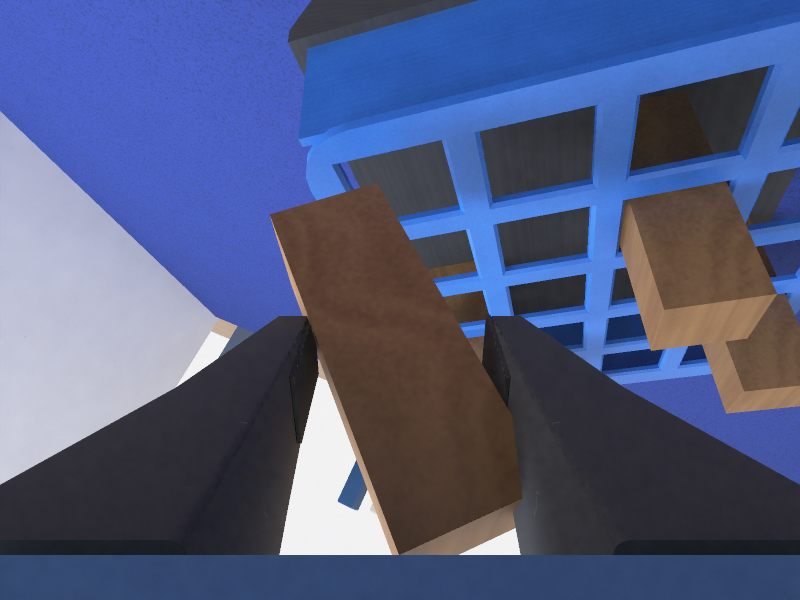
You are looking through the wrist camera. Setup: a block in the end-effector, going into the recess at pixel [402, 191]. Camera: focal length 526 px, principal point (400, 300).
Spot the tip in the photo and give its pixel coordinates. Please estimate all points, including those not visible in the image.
(331, 236)
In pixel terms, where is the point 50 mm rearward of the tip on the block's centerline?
(400, 386)
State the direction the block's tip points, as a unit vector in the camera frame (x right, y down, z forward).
[-0.38, -0.74, 0.55]
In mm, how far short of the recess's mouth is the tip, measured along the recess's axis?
21 mm
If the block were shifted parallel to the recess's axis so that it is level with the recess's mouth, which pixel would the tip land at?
(334, 179)
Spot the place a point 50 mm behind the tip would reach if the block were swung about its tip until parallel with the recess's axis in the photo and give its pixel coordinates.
(322, 410)
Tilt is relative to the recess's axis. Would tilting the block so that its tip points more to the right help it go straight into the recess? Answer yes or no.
yes
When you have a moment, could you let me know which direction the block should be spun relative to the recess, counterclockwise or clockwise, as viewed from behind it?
Counterclockwise
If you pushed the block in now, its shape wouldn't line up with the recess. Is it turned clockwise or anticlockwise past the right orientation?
It's turned clockwise past it.
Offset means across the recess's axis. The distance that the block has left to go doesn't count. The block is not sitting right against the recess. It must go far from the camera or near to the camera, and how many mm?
Far from the camera, by 5 mm.
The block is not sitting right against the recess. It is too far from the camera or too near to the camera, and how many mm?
Too near to the camera, by 5 mm.
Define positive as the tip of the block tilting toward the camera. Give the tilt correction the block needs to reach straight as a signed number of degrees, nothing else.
7
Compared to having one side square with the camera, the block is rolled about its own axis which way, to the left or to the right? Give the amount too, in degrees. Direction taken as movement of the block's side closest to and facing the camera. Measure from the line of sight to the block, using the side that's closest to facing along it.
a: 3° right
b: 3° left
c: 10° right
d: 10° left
c
